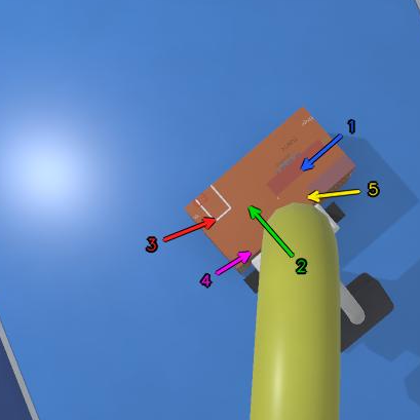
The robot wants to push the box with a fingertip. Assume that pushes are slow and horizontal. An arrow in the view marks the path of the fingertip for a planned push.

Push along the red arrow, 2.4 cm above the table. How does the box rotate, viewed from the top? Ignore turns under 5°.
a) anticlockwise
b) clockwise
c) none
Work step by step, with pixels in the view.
The push goes from [164, 239] to [213, 220].
In the view, it goes mostly right.
The center of mass is at [270, 194].
The push's line passes through the center of mass.
Pushing right, through the center of mass, slides it with almost no turn.
Answer: c
